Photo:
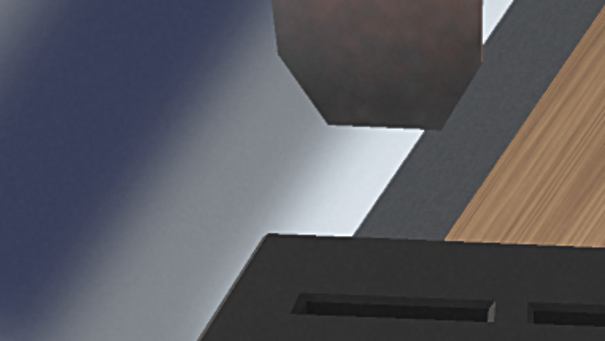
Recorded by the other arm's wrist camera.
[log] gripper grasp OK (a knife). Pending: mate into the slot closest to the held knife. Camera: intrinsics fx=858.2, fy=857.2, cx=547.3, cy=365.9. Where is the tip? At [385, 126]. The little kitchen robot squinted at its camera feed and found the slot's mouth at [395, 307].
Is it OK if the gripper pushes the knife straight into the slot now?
Yes. It's lined up and straight, so slide it straight in.
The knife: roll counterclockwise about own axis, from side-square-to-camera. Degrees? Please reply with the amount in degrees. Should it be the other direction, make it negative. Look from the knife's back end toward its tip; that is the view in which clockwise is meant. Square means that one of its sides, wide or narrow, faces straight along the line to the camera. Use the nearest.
-10
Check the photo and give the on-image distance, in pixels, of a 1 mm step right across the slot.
7.5
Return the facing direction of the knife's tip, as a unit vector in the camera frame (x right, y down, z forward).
[-0.05, 0.83, 0.55]
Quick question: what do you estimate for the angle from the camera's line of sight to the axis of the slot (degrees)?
60
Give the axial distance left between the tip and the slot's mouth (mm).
24.7
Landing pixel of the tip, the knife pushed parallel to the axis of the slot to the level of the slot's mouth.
[395, 307]
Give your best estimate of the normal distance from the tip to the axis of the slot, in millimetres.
0.0
